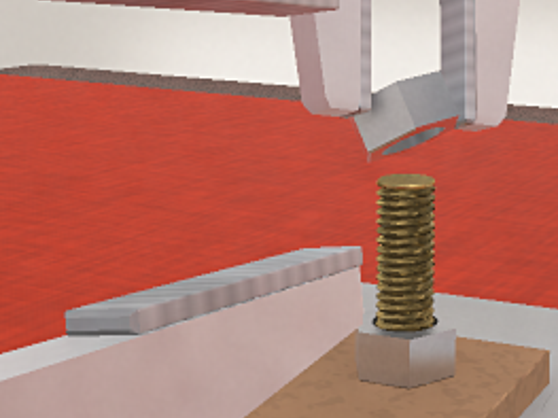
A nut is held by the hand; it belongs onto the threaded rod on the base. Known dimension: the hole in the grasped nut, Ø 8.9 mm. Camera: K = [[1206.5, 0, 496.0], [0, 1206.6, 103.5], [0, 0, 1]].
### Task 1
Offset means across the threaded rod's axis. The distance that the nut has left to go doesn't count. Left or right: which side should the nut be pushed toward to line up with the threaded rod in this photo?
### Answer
left
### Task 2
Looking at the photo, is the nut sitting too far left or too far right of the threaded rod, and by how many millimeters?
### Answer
Too far right, 1 mm
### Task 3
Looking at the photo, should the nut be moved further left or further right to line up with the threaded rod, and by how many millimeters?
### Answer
Further left, 1 mm
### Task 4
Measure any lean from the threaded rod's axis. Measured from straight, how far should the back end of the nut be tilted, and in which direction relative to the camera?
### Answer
20°, toward the camera
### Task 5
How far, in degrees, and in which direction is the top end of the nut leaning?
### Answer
23° to the left
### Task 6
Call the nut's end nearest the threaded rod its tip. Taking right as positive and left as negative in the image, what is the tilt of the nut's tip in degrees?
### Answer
23°
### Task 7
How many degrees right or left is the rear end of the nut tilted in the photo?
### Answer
23° left.
